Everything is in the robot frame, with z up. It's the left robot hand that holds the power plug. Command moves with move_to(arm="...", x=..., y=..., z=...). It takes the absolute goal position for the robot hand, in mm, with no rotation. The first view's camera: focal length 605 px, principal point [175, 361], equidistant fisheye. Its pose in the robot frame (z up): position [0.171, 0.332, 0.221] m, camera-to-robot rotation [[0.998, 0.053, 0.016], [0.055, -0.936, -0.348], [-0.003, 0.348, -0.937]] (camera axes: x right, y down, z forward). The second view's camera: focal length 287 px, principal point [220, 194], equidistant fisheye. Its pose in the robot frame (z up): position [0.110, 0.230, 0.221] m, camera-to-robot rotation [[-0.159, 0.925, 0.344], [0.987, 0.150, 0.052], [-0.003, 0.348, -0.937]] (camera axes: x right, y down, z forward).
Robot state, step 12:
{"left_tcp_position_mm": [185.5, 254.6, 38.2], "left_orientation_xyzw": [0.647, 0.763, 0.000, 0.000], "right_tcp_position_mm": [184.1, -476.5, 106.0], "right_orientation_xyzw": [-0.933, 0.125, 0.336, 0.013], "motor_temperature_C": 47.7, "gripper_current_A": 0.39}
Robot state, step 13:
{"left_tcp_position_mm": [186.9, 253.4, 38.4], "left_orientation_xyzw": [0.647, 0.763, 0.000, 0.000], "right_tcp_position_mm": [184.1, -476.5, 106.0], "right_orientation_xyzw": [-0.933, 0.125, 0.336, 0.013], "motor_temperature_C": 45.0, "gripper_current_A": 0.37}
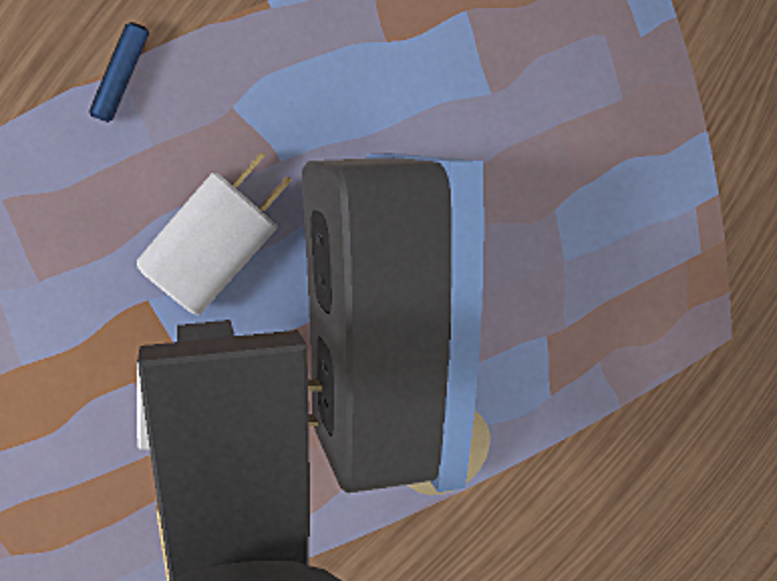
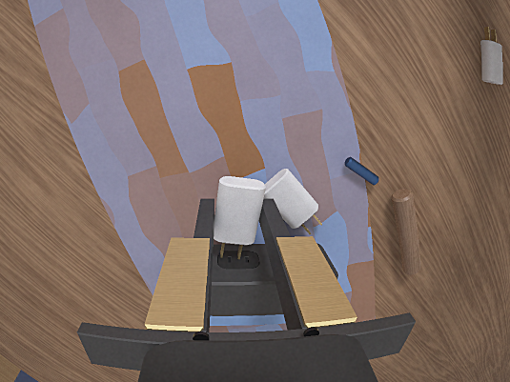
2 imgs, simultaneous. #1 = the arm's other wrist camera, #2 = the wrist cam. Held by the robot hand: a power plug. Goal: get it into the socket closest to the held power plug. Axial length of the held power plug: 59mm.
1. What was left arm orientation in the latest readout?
[0.647, 0.763, 0.000, 0.000]
